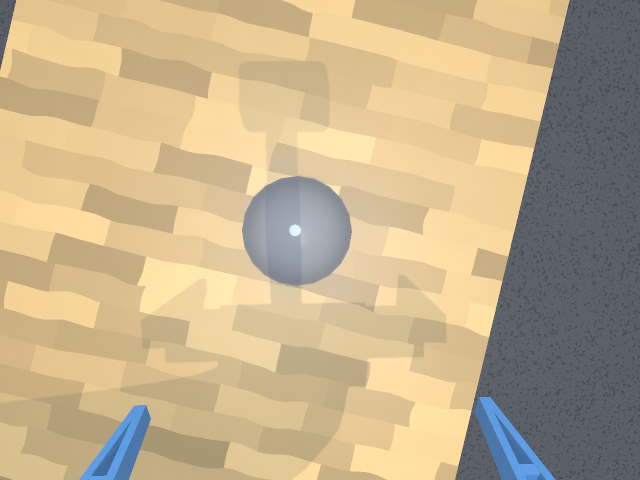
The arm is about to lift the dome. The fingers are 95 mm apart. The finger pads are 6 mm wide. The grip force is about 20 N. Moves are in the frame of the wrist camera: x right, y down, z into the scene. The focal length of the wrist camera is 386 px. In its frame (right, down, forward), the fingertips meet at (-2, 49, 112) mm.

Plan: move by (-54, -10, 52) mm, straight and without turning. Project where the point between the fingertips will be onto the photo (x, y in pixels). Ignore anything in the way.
(187, 330)

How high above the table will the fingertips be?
38 mm

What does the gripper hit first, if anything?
Nothing

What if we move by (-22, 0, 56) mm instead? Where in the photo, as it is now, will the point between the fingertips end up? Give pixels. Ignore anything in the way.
(266, 351)

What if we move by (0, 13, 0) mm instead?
(314, 453)

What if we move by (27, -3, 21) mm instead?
(394, 373)

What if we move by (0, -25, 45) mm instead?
(315, 299)
